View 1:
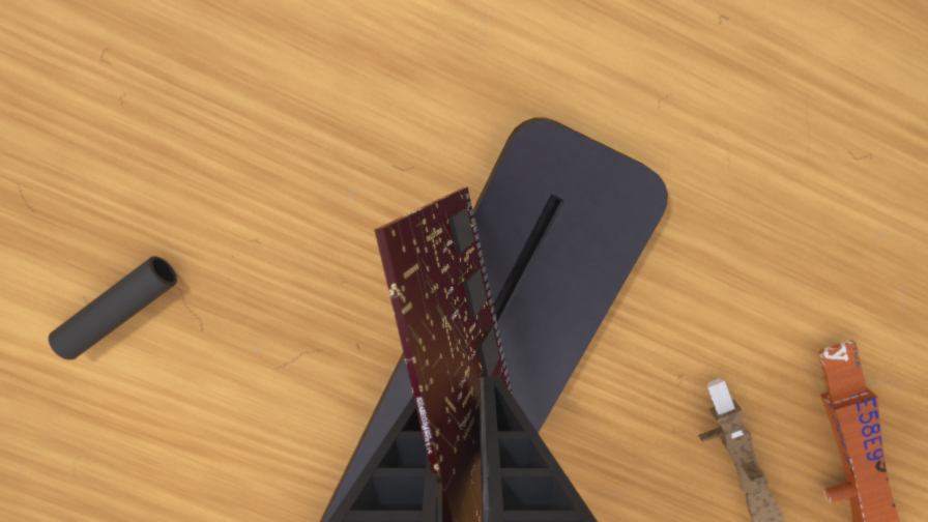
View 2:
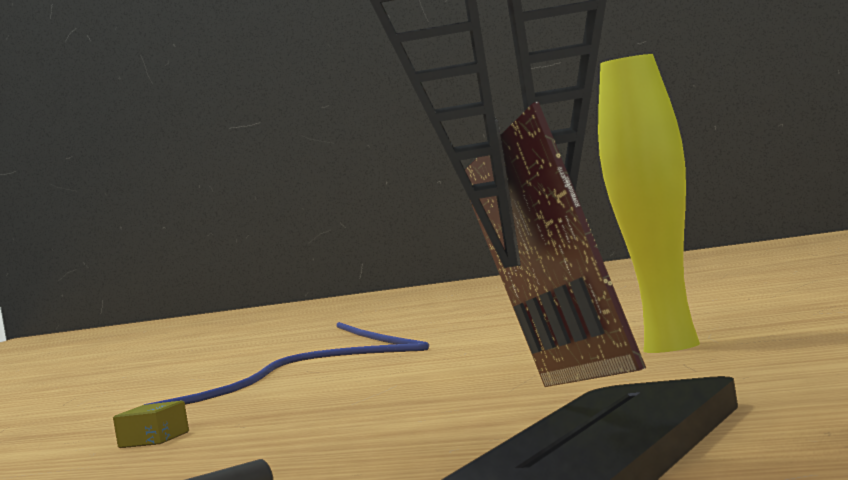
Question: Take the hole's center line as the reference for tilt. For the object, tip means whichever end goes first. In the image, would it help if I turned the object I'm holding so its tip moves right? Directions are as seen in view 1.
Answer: No

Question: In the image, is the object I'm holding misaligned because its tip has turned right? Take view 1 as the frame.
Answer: Yes

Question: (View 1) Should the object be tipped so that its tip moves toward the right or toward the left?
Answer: Its tip should move toward the left.

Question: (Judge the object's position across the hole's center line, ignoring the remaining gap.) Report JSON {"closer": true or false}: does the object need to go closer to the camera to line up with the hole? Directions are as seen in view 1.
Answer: {"closer": false}

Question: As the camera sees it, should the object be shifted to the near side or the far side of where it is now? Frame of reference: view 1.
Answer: the far side

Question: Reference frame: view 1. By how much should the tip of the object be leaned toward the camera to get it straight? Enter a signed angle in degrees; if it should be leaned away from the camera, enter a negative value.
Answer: 7°

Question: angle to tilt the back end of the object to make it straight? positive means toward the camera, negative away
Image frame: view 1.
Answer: -7°

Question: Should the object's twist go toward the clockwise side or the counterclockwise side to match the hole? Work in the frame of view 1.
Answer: clockwise

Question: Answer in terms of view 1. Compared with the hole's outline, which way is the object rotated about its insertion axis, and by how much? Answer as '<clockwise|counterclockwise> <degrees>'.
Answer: counterclockwise 39

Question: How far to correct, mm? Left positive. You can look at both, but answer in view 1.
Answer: 3.6 mm

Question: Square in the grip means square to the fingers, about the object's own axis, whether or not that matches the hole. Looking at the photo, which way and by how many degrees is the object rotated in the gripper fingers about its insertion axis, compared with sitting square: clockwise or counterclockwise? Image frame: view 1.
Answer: counterclockwise, 13°
